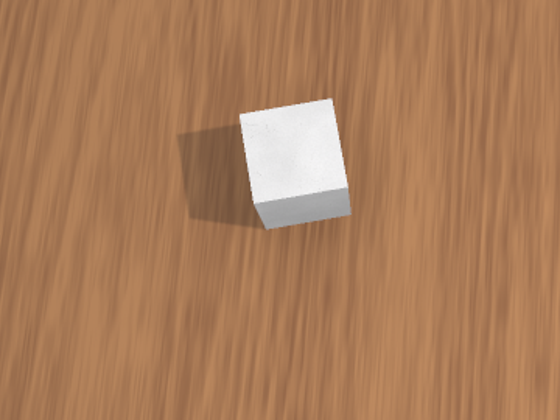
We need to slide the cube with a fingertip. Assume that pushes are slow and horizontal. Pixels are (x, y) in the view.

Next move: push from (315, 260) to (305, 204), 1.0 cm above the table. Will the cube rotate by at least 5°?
No.
